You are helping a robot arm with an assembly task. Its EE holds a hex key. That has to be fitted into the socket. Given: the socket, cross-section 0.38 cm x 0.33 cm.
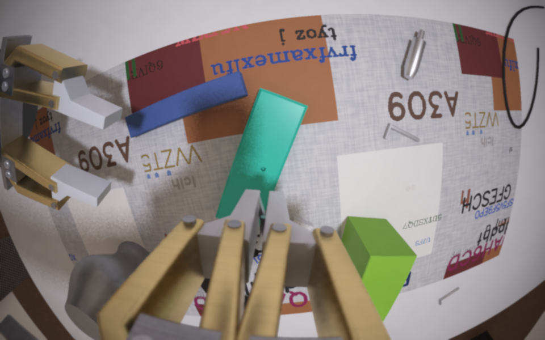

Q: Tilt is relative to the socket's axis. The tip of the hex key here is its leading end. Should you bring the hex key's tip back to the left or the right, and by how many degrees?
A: The right, 13°

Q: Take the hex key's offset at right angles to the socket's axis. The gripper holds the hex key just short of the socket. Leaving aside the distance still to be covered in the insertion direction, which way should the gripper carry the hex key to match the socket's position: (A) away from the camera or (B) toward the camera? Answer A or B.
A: B

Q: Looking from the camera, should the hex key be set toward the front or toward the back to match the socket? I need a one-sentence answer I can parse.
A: It should be set toward the front.
